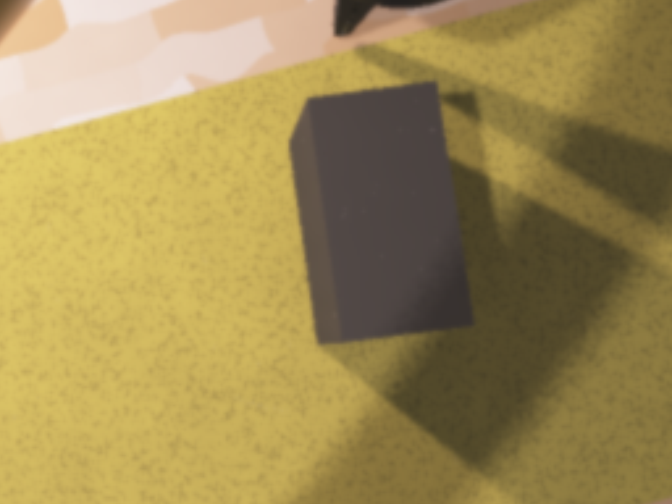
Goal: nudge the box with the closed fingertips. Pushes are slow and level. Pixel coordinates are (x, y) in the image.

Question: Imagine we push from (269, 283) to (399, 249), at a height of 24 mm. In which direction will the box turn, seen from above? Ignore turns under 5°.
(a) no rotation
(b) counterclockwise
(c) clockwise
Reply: b
